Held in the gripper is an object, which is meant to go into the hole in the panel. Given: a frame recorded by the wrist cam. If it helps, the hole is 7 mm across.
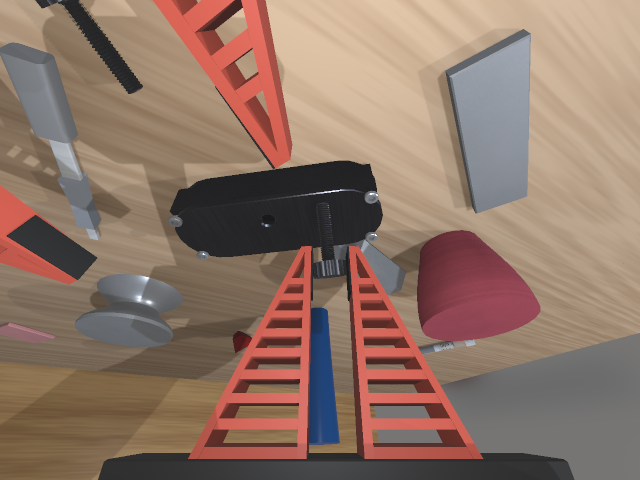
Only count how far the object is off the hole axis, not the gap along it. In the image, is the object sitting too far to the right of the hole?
Yes
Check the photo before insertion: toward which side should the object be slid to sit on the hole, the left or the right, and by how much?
The left, 24.2 mm
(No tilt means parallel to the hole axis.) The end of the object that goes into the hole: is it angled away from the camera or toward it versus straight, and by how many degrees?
Toward the camera, 25.9°
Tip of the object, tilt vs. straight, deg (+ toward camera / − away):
25.9°
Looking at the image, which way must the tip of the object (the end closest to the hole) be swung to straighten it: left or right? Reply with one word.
right
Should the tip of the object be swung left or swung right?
It should be swung right.
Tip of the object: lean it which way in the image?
Right
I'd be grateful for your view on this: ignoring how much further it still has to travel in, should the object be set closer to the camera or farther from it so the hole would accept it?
farther
